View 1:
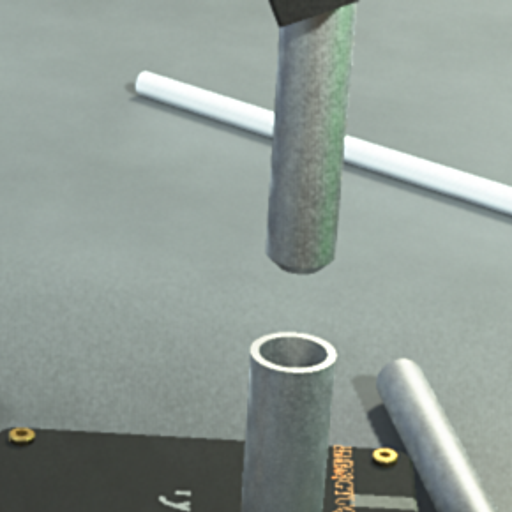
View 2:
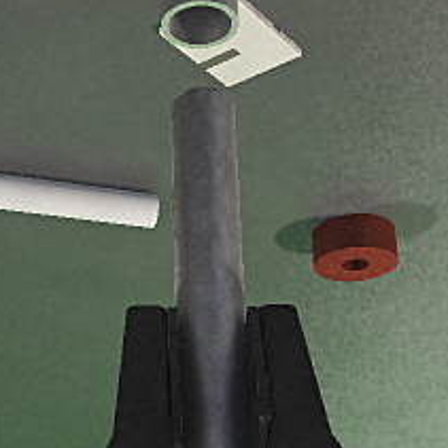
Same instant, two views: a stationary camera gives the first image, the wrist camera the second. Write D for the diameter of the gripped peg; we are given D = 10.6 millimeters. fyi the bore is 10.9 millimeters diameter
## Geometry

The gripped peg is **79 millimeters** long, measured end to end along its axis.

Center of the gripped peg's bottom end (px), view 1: x=299, y=265
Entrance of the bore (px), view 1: x=293, y=352
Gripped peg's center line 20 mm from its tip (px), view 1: x=309, y=137
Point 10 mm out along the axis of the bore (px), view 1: x=297, y=293
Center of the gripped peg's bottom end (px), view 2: x=202, y=98
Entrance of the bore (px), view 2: x=199, y=25
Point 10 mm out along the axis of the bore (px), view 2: x=201, y=74
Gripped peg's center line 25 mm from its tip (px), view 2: x=207, y=232
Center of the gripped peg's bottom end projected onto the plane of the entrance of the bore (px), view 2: x=199, y=25
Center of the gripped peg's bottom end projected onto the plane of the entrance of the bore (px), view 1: x=293, y=352

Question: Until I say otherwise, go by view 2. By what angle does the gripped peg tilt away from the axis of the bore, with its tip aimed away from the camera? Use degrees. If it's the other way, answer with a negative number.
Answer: 0

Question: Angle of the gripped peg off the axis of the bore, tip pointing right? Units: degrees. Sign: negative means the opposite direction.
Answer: 0
